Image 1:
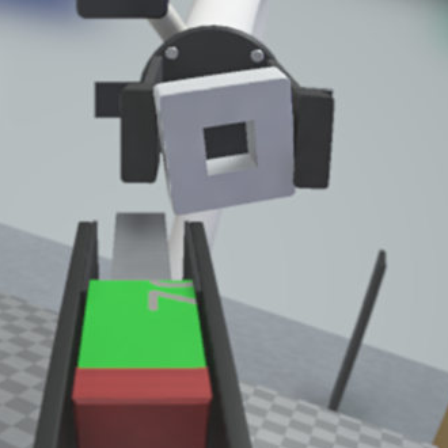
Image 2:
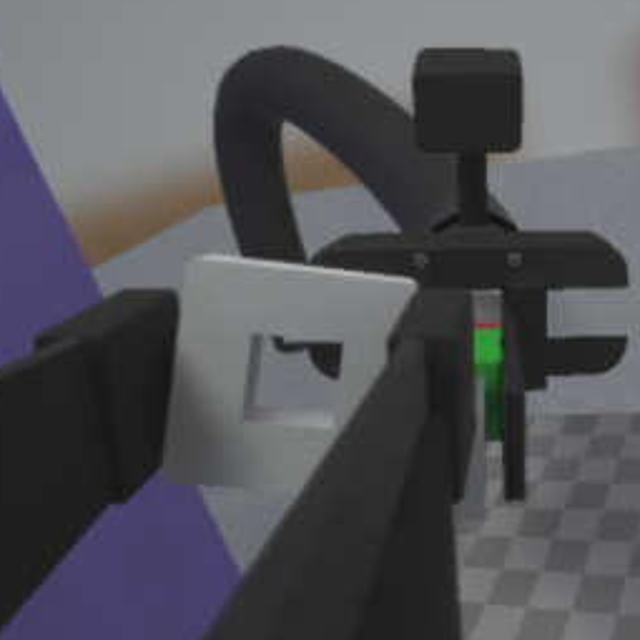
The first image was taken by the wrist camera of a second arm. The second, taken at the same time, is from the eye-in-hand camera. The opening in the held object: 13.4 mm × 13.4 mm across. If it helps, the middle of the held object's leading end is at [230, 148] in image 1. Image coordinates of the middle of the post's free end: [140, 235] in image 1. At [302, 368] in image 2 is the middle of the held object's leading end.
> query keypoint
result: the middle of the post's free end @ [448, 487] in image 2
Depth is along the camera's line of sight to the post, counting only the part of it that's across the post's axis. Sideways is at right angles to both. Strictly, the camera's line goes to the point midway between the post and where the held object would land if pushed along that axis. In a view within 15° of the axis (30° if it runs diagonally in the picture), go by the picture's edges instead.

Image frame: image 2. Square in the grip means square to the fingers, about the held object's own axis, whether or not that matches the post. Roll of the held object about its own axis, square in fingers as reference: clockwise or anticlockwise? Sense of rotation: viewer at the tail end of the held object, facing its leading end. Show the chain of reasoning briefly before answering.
Across its leading end, its midline runs from [192, 358] to [406, 379]
Square in the fingers, that would run from [192, 372] to [406, 365]
So it's rolled about 8° clockwise
Answer: Clockwise
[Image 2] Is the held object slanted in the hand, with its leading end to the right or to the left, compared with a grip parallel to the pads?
Left
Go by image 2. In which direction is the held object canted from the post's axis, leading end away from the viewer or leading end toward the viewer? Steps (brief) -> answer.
Leading end at [302, 368]
10 mm back along its center line: [292, 381]
If it were straight, that would be at [285, 387]
The difference has a component of 7.9 px toward the viewer
At about 6.37 px/mm, that's 7.9 / 6.37 = 1.2 mm
Its tail end leans asin(1.2 / 10) = 7° that way, so its leading end points away from the viewer
Answer: Away
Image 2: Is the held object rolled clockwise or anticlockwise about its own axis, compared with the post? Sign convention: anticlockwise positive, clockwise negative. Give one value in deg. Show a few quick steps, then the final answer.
Across its leading end, its midline runs from [192, 358] to [406, 379]
Matched to the post, that would run from [192, 374] to [406, 363]
So it's rolled about 9° clockwise
Answer: -9
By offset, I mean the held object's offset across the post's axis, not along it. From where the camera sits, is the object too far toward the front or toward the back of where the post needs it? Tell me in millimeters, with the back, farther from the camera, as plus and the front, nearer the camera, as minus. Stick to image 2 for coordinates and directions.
-12.4 mm
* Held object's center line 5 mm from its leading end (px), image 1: [226, 141]
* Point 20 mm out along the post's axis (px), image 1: [140, 207]
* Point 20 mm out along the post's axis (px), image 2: [440, 546]
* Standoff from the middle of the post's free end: 3.3 mm
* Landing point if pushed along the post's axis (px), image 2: [306, 363]
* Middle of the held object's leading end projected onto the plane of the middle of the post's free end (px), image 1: [232, 151]
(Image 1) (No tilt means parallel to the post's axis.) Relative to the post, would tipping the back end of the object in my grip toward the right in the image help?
Yes
